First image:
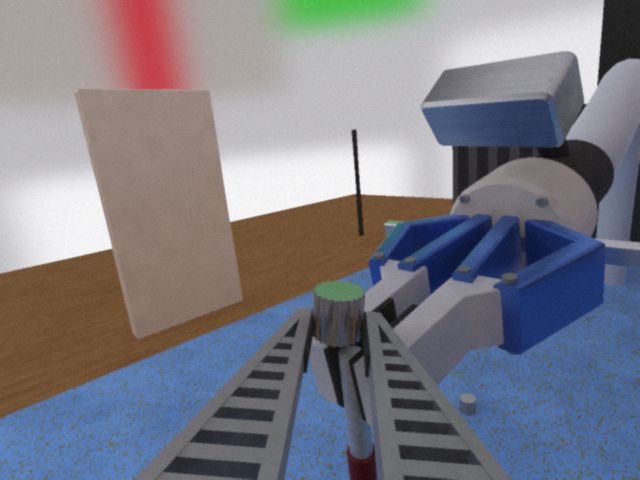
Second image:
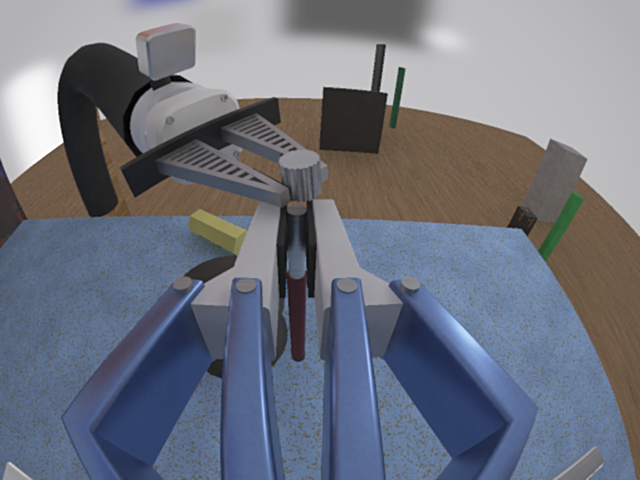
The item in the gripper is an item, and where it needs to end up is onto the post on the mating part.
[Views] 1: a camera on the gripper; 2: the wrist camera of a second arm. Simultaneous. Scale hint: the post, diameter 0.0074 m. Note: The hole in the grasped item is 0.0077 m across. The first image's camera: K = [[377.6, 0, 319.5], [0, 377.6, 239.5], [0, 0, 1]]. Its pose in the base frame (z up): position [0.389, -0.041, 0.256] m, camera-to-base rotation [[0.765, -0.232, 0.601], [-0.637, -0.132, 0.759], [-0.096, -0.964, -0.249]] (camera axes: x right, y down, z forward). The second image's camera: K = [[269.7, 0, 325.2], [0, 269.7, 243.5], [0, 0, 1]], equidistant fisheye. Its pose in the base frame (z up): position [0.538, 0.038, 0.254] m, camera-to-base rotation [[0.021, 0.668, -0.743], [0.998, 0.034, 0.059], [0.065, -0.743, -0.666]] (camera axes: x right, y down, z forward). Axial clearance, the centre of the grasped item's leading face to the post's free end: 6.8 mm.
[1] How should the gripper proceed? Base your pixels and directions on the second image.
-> Tilt the item's rear end 6 degrees right and 6 degrees away from the camera, pivoting on its leading end. Shift the item 2 mm left and 3 mm toward the camera. Then guide it straight on.
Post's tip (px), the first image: [350, 352]
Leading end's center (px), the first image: [337, 333]
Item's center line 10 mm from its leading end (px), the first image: [338, 301]
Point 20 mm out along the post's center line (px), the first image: [343, 289]
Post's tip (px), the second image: [296, 209]
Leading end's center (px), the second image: [302, 190]
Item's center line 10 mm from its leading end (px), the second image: [299, 167]
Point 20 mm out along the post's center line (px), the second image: [297, 160]
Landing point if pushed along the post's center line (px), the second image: [302, 205]
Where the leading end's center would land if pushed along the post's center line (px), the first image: [339, 354]
